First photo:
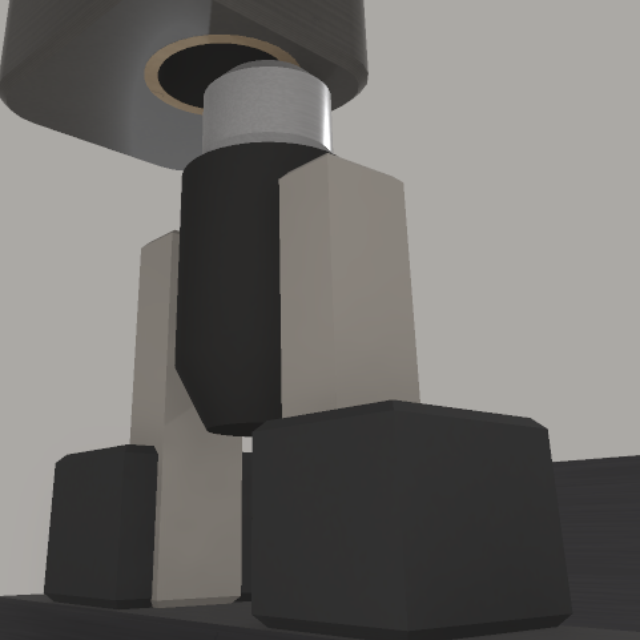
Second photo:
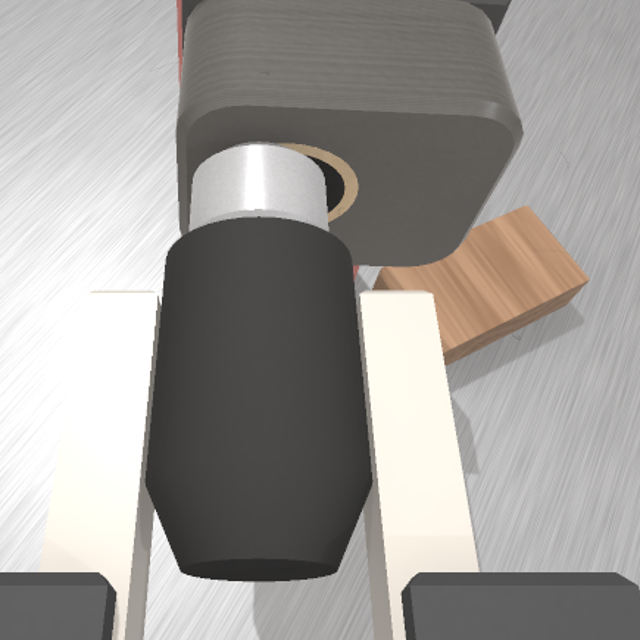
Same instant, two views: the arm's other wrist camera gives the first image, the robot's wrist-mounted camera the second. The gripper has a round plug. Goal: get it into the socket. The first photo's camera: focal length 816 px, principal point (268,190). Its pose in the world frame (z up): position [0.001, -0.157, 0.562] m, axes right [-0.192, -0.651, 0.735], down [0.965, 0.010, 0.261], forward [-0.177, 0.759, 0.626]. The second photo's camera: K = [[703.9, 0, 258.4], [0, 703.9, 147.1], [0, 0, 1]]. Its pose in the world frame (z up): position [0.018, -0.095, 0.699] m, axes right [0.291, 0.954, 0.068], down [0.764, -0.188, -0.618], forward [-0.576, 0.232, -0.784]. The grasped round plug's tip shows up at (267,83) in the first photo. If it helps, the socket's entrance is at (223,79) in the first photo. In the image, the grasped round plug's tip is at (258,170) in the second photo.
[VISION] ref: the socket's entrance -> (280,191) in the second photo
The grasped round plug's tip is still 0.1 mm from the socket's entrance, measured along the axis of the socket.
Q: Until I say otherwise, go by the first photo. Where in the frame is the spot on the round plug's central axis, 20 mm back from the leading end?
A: (268,224)

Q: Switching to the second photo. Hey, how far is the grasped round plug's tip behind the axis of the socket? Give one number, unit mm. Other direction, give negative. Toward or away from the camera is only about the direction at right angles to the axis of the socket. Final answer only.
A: -5.1

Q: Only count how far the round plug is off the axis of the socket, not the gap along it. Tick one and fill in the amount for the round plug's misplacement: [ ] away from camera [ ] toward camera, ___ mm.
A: Toward camera, 5.1 mm

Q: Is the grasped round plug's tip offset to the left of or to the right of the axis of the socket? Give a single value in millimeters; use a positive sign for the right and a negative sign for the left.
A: -2.8

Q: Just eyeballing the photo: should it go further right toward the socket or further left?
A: It should go further right.

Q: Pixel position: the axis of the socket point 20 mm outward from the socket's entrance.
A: (283,332)

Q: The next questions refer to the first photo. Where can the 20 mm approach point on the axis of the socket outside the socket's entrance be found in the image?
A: (221,220)

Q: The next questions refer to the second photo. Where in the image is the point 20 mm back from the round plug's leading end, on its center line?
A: (258,315)

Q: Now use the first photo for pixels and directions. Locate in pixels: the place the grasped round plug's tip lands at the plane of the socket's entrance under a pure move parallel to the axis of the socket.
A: (267,82)

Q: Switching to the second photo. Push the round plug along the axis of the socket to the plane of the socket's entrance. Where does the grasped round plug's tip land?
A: (258,169)
